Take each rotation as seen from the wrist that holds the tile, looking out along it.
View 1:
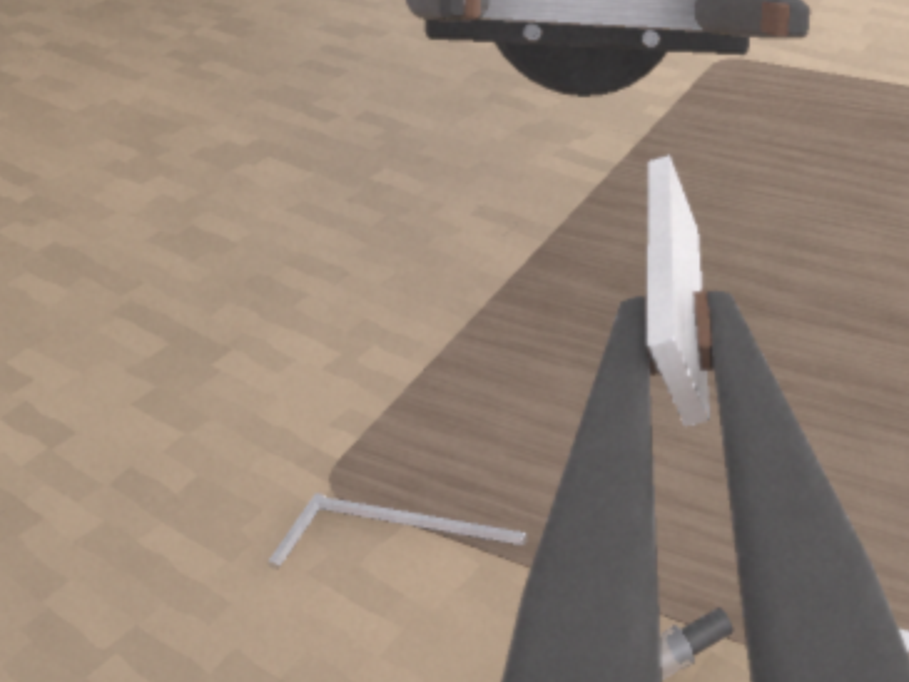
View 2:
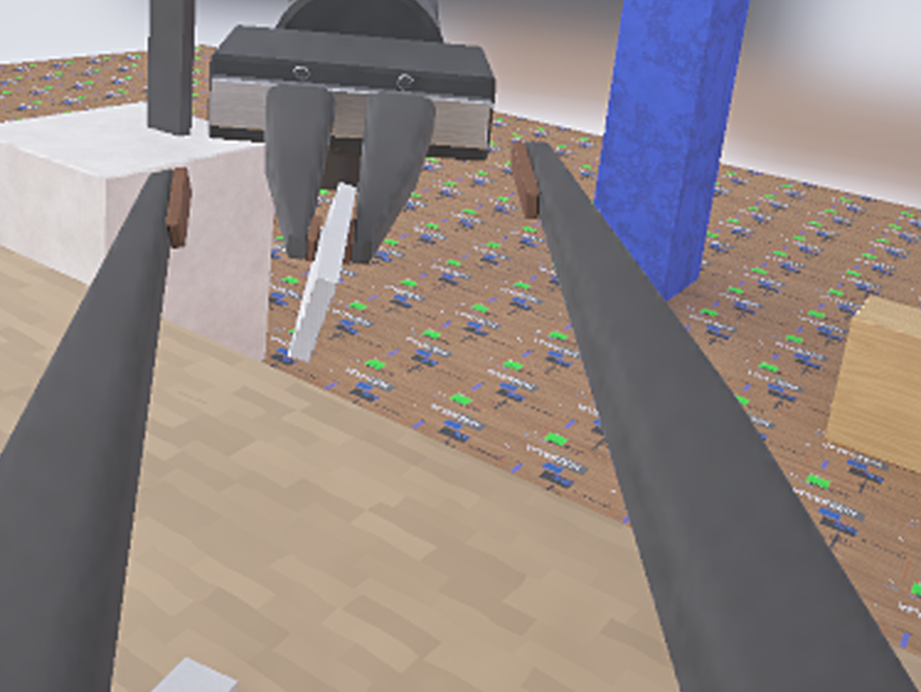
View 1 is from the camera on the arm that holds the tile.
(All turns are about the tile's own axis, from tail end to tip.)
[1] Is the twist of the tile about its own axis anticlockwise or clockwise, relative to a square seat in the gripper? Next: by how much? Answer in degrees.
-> 15° anticlockwise
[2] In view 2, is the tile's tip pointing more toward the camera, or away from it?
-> Toward
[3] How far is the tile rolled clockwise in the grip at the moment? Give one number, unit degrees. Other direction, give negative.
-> -15
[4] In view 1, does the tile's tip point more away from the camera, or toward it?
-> Away
